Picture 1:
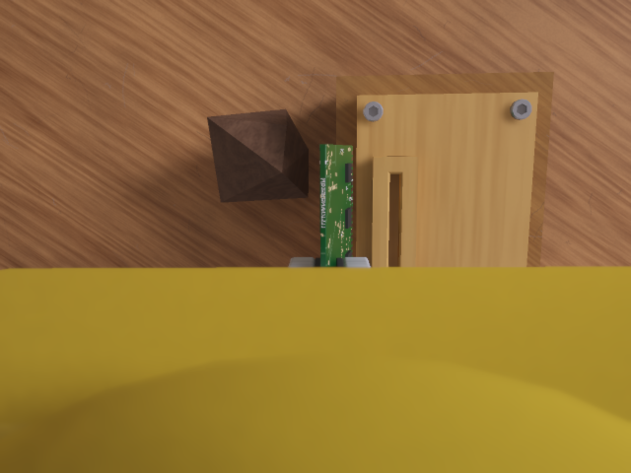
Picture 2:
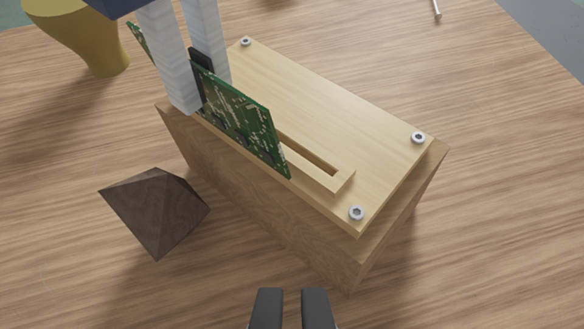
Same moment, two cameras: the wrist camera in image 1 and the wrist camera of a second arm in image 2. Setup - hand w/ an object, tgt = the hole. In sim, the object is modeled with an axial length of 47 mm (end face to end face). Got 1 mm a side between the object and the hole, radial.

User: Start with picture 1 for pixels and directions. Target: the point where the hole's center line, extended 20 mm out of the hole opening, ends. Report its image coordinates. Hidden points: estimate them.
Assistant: (397, 297)
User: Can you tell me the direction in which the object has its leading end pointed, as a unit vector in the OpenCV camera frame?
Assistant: [0.21, -0.17, 0.96]
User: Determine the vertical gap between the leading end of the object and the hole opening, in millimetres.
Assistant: 2.3 mm
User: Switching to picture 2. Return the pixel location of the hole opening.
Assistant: (270, 130)
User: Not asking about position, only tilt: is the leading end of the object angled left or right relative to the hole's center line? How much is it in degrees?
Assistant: Right, 6°
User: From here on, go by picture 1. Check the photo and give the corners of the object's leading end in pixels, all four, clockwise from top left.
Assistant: (348, 150), (353, 150), (352, 348), (347, 348)
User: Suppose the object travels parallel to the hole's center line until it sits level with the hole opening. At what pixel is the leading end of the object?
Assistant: (350, 251)
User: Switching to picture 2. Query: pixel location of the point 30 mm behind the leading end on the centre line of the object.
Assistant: (206, 93)
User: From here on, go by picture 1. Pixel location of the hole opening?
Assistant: (393, 280)
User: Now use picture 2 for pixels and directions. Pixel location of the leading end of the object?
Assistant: (230, 136)
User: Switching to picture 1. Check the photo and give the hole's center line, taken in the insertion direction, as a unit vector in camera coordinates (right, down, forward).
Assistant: [0.09, -0.18, 0.98]
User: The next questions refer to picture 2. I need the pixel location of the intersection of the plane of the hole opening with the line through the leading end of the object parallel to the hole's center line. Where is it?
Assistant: (231, 139)
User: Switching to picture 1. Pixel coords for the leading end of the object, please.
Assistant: (350, 252)
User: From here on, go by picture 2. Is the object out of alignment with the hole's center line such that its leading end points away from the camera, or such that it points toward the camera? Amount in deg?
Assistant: Away, 4°
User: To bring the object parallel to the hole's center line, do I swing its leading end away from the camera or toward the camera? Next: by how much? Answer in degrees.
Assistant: Toward, 4°
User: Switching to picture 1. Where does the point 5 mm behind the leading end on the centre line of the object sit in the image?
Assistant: (348, 255)
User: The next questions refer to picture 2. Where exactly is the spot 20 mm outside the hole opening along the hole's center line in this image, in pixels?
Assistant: (265, 99)
